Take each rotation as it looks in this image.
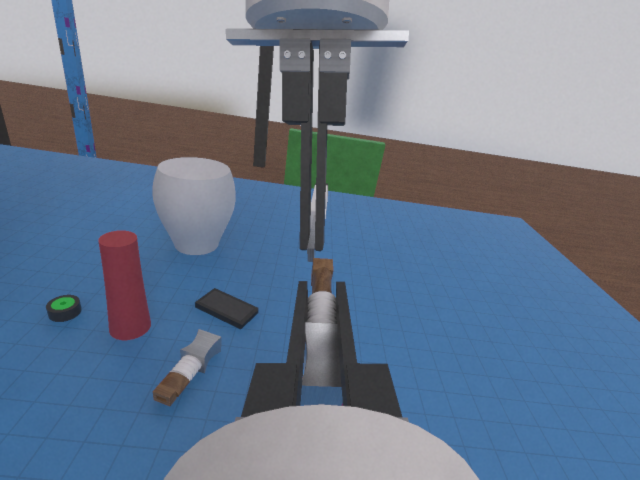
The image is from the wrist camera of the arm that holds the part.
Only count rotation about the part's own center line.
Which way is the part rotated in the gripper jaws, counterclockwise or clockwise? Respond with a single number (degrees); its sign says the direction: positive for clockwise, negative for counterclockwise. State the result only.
+5
